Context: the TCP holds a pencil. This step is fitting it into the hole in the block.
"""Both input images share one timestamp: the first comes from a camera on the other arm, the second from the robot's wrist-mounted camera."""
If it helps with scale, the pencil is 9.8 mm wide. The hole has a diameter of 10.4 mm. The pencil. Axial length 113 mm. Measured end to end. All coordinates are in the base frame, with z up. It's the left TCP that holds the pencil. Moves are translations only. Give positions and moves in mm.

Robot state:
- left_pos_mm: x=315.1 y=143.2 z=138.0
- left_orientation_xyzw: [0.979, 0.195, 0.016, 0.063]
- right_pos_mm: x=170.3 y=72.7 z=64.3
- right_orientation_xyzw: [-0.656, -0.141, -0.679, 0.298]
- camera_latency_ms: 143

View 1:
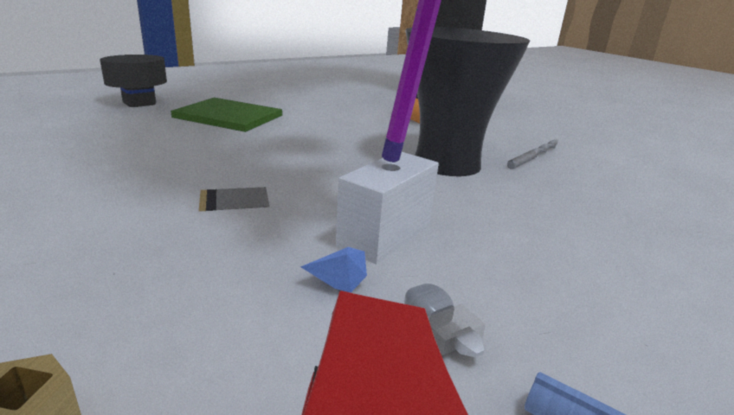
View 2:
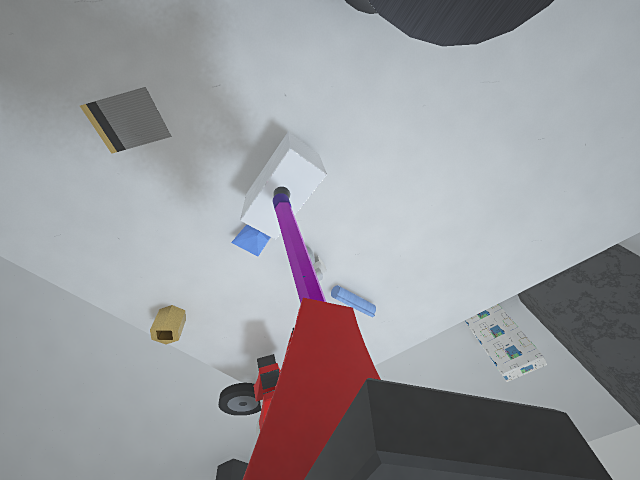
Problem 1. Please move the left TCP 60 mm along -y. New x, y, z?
x=315.1 y=83.2 z=138.0
